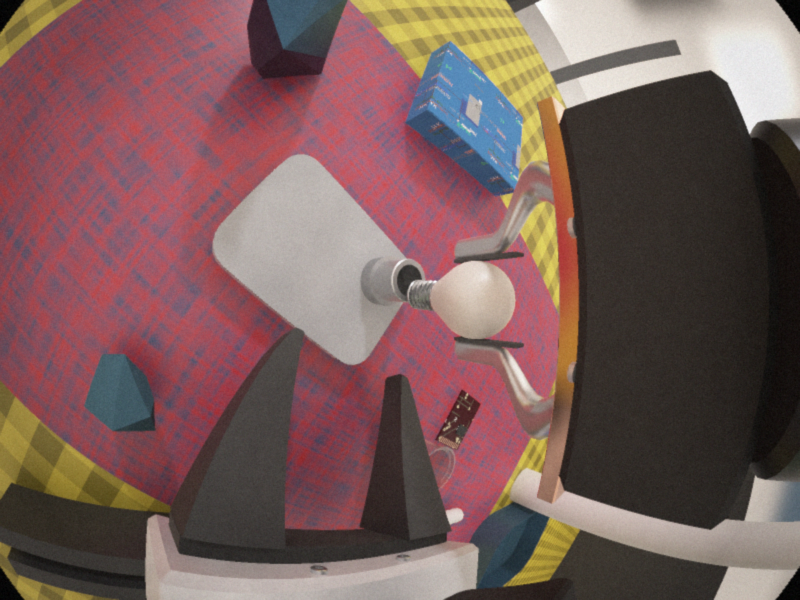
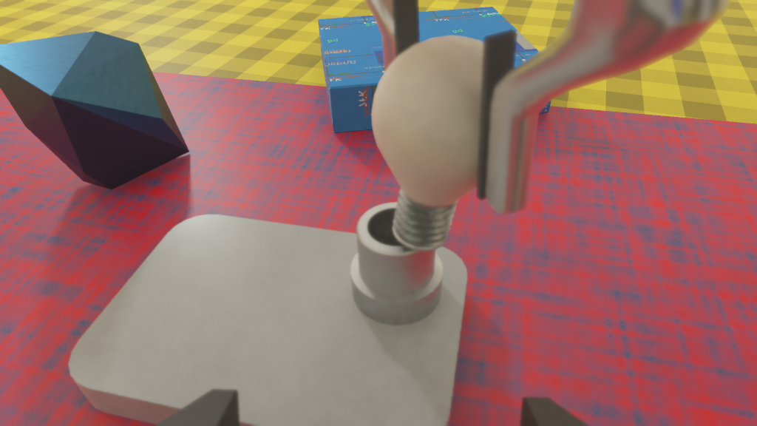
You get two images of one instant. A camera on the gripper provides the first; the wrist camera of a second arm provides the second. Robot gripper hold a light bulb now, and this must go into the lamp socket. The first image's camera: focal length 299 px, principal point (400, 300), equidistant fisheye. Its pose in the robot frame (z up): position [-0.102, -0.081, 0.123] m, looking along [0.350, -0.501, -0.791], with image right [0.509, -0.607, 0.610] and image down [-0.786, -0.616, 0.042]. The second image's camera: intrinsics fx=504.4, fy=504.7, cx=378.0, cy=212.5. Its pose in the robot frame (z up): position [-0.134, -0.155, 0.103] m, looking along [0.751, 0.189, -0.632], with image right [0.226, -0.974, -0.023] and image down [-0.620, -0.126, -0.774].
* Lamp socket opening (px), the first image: (409, 280)
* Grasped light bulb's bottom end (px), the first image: (416, 294)
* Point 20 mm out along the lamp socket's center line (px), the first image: (446, 280)
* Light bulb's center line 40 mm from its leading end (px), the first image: (508, 303)
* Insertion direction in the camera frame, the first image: [-0.61, -0.04, 0.79]
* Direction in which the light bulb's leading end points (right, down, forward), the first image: [-0.72, -0.08, 0.69]
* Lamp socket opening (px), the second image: (396, 226)
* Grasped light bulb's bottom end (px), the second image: (419, 233)
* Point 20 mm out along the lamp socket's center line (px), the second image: (396, 148)
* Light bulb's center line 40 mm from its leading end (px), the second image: (463, 49)
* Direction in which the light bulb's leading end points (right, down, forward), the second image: [-0.14, 0.78, 0.61]
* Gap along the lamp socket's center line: 1.0 mm
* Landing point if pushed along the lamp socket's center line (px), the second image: (419, 237)
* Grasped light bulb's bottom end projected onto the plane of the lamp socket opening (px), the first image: (414, 294)
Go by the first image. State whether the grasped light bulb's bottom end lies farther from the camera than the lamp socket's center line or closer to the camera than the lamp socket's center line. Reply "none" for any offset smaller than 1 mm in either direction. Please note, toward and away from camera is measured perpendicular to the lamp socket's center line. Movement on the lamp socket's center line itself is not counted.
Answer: Farther
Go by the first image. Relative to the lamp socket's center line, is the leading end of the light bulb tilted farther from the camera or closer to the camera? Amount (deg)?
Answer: Closer, 9°
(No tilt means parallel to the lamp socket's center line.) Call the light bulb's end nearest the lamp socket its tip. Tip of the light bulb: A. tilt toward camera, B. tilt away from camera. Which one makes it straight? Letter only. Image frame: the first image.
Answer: B
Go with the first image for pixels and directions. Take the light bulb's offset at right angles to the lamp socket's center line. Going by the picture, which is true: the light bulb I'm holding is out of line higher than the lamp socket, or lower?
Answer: lower
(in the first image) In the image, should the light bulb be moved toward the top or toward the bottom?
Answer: Top
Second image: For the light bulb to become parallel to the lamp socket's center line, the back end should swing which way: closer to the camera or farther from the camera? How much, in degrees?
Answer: Closer, 2°
